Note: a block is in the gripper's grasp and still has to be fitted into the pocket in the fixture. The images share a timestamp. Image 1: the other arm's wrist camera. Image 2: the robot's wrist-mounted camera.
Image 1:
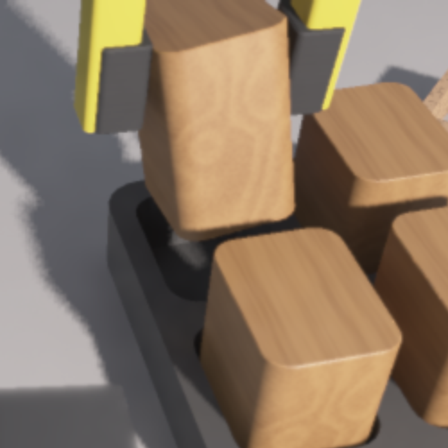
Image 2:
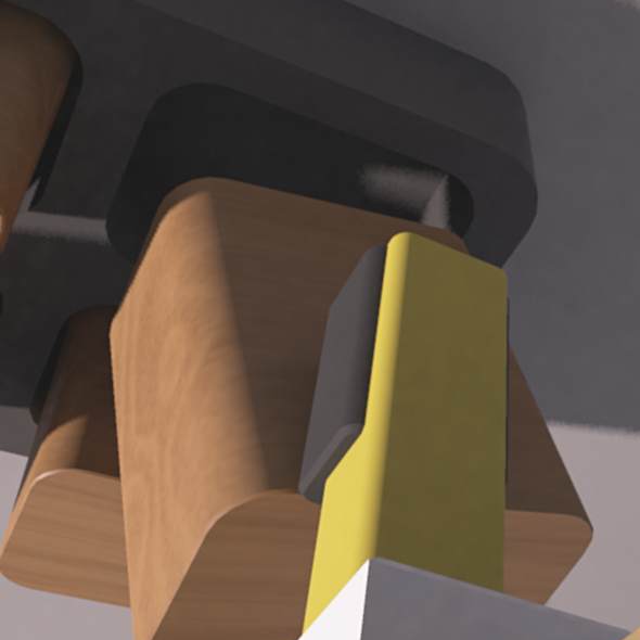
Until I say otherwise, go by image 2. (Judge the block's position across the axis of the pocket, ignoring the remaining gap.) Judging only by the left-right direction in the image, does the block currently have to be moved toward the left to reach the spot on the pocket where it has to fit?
Yes

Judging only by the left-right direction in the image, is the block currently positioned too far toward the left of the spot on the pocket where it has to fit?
No

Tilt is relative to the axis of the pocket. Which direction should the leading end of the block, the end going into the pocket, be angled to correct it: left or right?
right

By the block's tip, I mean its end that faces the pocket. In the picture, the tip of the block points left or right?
left

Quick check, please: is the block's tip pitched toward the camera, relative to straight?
No

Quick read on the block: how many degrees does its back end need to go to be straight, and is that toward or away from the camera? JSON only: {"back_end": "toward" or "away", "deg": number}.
{"back_end": "away", "deg": 4.1}
